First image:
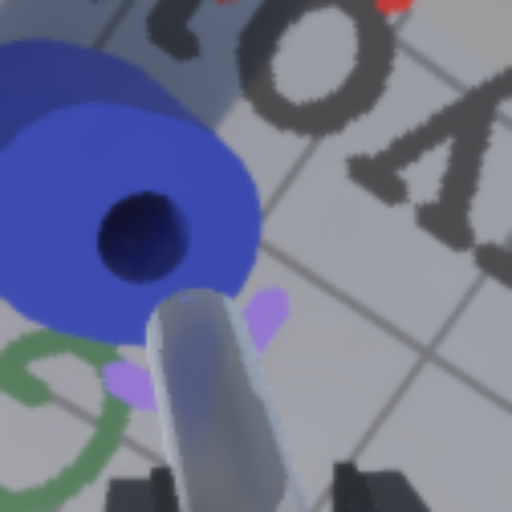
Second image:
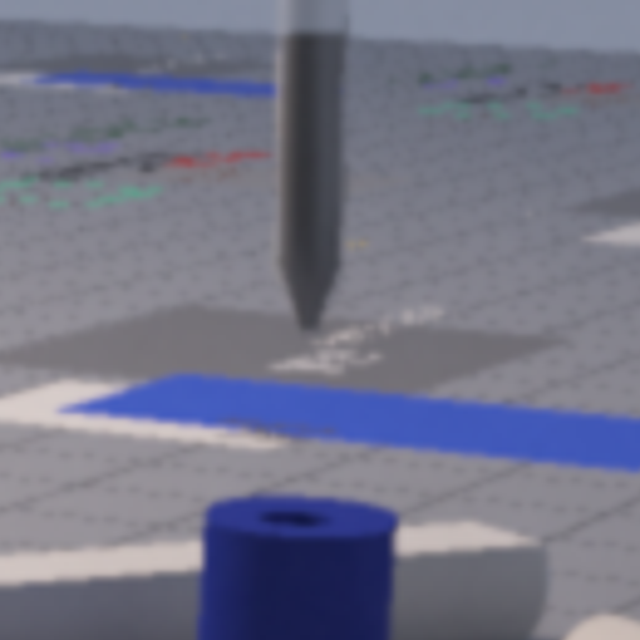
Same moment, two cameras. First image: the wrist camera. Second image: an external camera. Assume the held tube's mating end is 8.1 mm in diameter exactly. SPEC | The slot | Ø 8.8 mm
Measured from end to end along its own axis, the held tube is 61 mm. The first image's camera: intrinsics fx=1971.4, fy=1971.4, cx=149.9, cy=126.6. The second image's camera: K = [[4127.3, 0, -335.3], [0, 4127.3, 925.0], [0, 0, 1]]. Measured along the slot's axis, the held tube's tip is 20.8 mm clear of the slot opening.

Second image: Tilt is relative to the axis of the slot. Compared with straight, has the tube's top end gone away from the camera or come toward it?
Away
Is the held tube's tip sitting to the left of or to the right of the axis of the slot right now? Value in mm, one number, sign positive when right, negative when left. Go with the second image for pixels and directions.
0
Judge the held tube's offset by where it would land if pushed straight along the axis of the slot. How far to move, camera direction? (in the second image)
1 mm toward the camera.
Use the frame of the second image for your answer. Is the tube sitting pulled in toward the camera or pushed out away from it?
Pushed out away from the camera, 1 mm.
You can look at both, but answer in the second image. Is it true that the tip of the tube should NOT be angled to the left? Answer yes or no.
no
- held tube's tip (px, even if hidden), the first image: (189, 306)
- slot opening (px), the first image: (144, 237)
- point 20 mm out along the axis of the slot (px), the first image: (201, 308)
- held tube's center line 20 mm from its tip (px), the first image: (213, 399)
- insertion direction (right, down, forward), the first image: [-0.24, -0.24, 0.94]
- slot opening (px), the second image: (295, 518)
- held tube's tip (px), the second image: (308, 336)
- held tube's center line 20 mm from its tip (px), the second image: (311, 159)
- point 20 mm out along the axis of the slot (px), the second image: (305, 345)
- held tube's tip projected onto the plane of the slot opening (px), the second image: (297, 516)
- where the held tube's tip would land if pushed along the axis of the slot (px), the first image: (130, 232)
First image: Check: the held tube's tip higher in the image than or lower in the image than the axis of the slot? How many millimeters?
1 mm higher
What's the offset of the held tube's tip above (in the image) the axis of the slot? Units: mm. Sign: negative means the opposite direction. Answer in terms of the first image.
1
